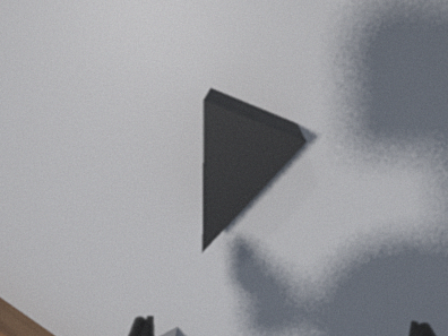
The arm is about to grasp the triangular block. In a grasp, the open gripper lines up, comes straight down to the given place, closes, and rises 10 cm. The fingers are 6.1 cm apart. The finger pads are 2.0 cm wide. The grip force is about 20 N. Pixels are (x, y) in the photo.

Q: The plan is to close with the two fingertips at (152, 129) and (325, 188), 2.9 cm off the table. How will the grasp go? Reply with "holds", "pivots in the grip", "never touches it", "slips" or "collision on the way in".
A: holds
